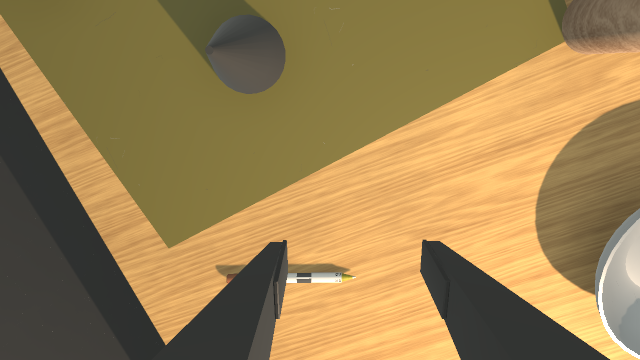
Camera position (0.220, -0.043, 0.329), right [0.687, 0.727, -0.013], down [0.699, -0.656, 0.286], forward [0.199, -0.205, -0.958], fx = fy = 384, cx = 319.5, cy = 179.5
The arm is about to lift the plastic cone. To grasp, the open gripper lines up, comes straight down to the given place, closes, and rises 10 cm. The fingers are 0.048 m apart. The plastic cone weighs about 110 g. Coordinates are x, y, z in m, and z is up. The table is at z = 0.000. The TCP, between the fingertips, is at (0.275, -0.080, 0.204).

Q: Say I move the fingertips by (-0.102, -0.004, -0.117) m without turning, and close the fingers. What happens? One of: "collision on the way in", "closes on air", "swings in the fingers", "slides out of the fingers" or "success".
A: success

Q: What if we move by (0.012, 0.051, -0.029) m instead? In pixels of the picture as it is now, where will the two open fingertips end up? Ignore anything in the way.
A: (401, 166) and (518, 165)

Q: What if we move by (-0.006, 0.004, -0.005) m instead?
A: (284, 230) and (415, 230)
